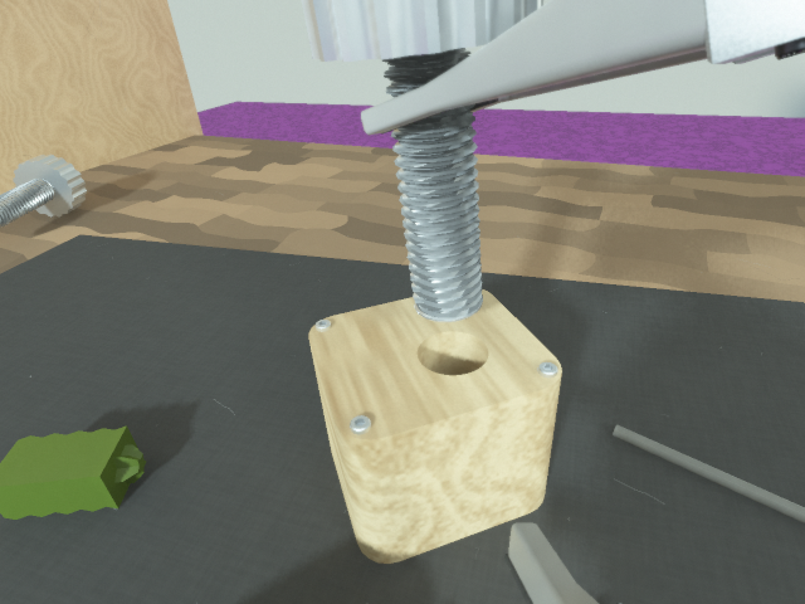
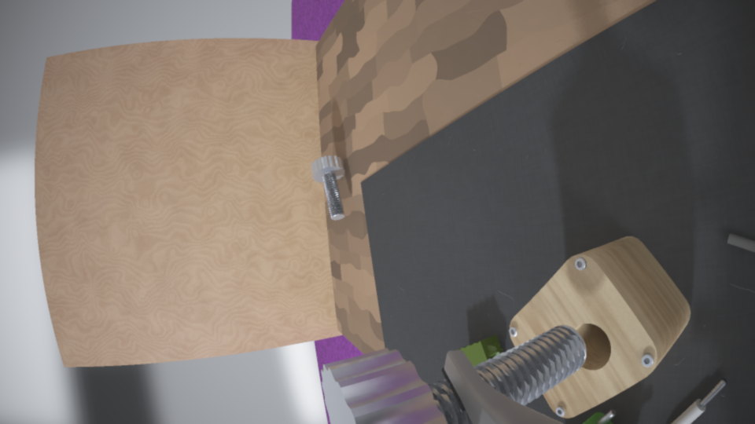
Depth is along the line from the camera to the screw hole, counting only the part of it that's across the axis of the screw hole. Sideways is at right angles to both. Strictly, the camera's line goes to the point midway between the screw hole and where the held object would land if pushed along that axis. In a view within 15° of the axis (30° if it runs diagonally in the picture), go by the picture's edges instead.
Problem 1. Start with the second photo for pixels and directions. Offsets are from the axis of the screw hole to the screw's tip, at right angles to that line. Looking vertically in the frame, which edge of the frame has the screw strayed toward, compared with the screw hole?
The top edge

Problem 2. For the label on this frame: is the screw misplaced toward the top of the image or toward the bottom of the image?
Top

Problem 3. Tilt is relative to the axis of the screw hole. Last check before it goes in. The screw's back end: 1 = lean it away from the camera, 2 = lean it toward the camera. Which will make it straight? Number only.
2

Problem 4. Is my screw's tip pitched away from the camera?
No.
